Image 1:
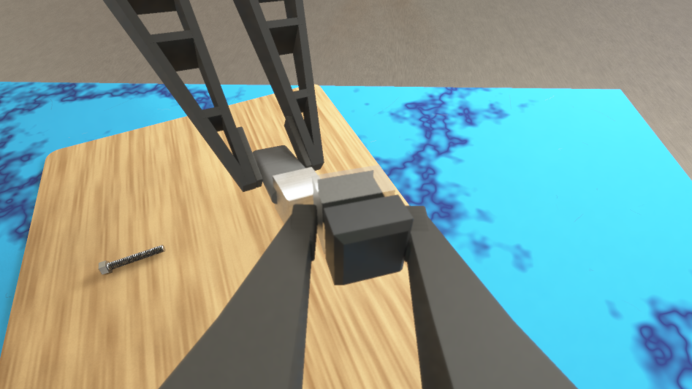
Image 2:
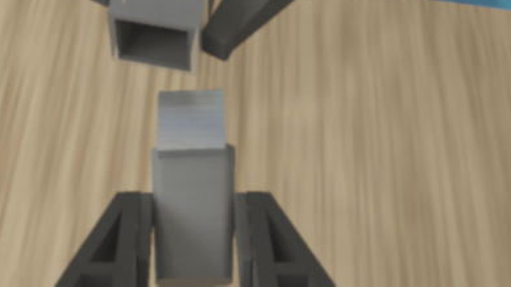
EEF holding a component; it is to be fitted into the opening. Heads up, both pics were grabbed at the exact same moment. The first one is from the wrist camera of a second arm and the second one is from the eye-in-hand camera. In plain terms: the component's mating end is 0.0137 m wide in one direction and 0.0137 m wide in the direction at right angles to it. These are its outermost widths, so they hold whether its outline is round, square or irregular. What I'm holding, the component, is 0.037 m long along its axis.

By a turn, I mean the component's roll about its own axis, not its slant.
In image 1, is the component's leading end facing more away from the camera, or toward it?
Toward

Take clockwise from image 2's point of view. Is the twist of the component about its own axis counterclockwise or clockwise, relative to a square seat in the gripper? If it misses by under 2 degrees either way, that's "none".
Counterclockwise
